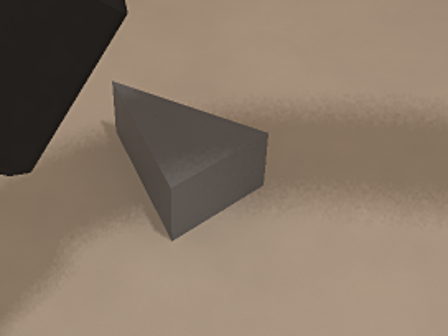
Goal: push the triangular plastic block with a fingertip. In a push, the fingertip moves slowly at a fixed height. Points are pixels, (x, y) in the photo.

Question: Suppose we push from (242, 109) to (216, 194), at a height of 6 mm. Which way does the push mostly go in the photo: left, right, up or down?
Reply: down

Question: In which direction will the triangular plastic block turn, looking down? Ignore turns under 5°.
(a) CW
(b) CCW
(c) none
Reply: a
